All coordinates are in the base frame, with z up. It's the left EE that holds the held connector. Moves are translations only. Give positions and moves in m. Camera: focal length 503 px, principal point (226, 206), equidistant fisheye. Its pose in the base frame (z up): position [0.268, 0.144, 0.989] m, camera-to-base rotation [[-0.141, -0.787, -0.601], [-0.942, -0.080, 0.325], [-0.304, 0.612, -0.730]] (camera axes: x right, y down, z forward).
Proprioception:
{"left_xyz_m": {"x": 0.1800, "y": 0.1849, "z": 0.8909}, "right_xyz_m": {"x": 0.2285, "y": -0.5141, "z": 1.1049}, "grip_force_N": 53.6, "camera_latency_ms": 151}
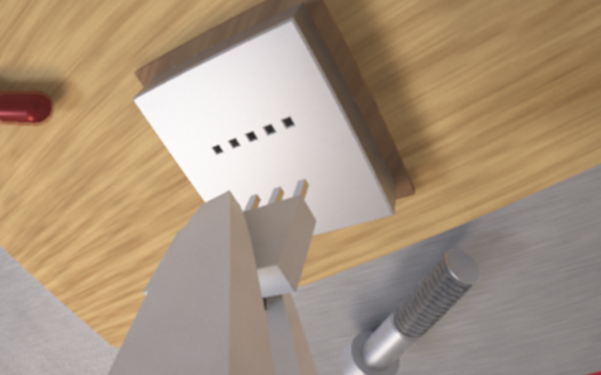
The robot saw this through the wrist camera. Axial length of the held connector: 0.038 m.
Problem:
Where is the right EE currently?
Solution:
{"x": 0.2285, "y": -0.5141, "z": 1.1049}
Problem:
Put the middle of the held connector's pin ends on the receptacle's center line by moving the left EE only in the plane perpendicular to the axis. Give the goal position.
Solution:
{"x": 0.1745, "y": 0.1991, "z": 0.8909}
